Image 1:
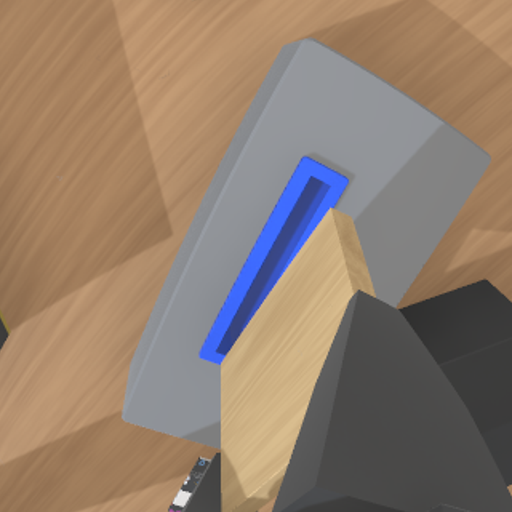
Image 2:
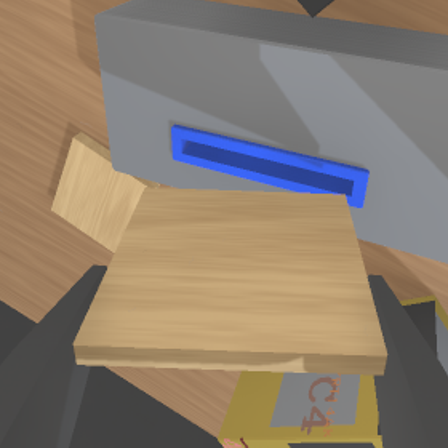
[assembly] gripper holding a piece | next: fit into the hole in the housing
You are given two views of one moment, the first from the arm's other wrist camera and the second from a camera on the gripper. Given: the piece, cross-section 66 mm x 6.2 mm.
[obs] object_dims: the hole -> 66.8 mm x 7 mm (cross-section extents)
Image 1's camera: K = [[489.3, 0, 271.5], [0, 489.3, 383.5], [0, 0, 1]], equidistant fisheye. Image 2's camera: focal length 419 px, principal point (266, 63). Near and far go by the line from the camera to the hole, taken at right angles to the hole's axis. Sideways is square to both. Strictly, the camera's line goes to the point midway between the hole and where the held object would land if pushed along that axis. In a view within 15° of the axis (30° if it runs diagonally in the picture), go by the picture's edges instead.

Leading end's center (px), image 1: (277, 298)
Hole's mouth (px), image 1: (269, 273)
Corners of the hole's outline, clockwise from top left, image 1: (311, 175), (331, 185), (233, 358), (215, 352)
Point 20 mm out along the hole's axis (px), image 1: (278, 301)
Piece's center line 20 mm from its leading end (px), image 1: (282, 352)
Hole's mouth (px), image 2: (262, 166)
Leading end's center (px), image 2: (245, 198)
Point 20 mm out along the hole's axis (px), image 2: (242, 201)
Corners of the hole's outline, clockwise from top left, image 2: (181, 138), (354, 180), (351, 196), (181, 153)
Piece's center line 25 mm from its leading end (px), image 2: (239, 256)
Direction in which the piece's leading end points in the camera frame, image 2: [0.01, -0.34, 0.94]
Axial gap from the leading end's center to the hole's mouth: 18.1 mm
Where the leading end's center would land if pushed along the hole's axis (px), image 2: (262, 166)
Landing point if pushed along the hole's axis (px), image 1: (268, 273)
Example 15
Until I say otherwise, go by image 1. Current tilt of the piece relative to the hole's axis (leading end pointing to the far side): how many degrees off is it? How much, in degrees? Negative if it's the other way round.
-15
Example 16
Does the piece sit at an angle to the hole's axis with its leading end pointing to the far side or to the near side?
Near side
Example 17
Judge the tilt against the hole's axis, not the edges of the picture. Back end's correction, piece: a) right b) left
a
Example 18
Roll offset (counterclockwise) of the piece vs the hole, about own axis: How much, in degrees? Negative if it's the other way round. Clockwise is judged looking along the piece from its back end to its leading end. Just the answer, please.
2
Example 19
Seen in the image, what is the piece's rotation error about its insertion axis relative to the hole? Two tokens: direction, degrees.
anticlockwise 2
